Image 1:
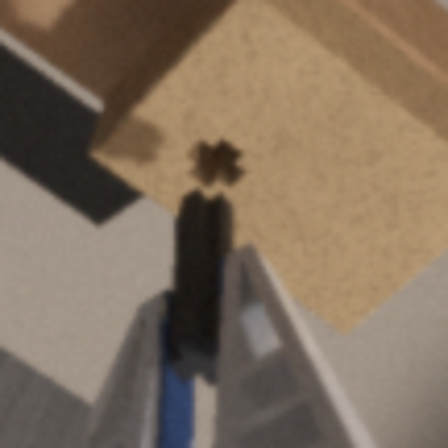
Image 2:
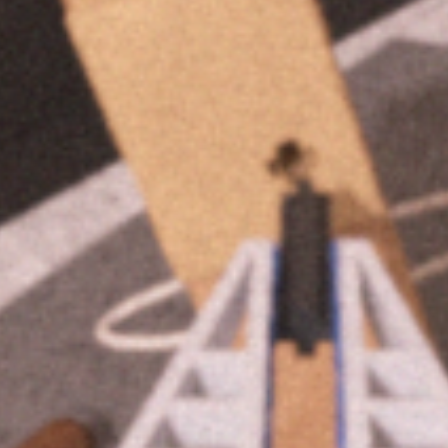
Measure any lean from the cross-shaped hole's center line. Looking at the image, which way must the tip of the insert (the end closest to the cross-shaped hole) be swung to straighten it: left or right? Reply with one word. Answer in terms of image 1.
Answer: right

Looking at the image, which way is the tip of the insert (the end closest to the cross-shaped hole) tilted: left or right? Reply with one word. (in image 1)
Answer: left

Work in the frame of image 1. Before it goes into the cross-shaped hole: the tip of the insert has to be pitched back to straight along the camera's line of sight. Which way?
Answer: Toward the lens

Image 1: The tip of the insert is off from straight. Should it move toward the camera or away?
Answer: toward

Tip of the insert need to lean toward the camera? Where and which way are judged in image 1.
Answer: Yes

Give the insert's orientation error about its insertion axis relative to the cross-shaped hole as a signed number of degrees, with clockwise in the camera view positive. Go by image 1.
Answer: 18°
